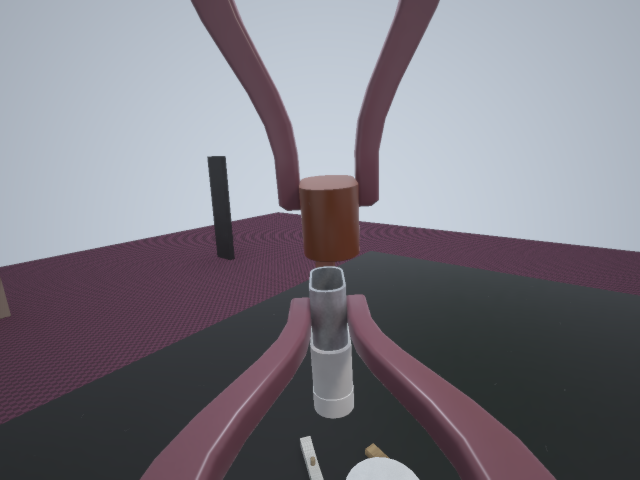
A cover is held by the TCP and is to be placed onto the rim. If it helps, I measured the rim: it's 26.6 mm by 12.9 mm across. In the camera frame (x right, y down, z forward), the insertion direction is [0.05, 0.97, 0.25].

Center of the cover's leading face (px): (331, 245)
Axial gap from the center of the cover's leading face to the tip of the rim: 12.5 mm
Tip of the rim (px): (326, 277)
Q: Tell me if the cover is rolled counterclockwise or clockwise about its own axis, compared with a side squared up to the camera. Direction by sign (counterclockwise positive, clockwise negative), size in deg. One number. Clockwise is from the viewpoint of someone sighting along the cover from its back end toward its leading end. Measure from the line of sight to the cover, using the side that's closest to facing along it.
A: 1
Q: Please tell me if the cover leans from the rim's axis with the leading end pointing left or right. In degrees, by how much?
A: 0 deg
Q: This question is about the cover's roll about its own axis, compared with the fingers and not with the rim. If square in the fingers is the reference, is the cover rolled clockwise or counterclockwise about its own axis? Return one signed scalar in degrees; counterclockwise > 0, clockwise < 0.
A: 0
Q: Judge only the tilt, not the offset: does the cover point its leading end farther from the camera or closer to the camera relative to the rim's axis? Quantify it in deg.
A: Farther, 4 deg
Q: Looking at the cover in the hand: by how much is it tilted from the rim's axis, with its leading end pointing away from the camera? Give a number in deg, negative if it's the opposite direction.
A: 4
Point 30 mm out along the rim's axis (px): (322, 197)
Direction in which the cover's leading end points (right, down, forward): [0.06, 0.95, 0.32]
